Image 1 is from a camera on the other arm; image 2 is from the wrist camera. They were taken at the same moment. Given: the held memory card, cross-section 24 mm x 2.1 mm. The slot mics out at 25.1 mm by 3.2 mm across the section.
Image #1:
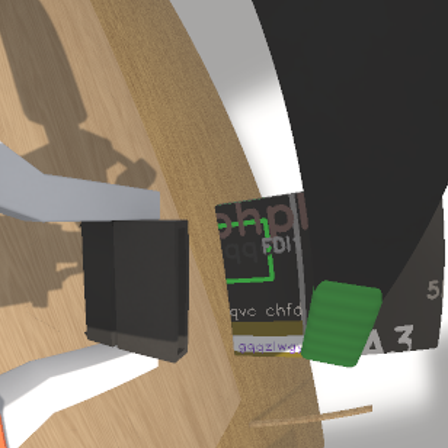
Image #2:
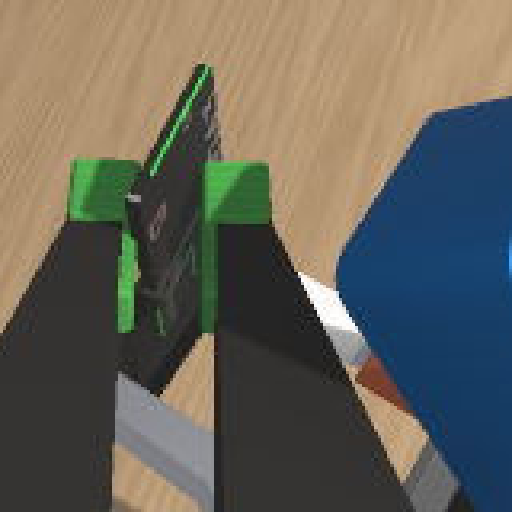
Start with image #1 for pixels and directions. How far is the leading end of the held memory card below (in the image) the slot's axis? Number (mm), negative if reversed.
-2.5
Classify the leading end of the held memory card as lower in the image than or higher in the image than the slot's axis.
higher
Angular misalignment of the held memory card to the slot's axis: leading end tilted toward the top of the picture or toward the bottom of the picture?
down
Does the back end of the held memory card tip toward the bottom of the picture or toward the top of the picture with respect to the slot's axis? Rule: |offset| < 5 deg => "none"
up
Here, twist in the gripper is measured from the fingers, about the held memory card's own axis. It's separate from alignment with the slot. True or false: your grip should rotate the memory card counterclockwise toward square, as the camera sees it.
True
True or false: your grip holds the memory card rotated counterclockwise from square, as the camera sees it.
False
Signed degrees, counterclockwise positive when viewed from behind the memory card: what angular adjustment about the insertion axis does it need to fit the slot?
-6
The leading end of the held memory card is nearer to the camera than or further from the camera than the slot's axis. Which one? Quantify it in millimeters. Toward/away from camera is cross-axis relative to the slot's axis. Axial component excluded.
nearer, 9.6 mm
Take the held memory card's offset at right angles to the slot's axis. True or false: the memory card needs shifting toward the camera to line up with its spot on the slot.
False
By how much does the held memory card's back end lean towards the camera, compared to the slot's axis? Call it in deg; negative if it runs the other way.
2
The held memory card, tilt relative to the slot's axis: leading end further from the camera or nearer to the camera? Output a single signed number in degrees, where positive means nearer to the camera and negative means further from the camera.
-2
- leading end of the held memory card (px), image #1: (228, 283)
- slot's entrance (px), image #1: (182, 293)
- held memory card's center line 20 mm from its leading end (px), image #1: (362, 273)
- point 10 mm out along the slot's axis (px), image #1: (232, 298)
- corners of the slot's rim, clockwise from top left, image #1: (177, 228), (185, 227), (184, 349), (177, 355)
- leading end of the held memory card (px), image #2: (190, 269)
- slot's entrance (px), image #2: (161, 276)
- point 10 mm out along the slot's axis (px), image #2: (158, 235)
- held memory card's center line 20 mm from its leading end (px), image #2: (178, 187)
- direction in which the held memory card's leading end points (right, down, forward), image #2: [0.08, 0.66, 0.74]
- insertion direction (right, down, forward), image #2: [0.03, 0.74, 0.67]
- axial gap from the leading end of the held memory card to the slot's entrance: 12.0 mm
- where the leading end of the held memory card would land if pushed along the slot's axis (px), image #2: (193, 318)
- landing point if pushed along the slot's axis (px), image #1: (159, 276)
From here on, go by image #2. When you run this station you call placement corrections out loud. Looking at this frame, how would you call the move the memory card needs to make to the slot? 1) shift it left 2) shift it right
1
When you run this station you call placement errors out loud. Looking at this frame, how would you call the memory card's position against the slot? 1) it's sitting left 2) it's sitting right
2
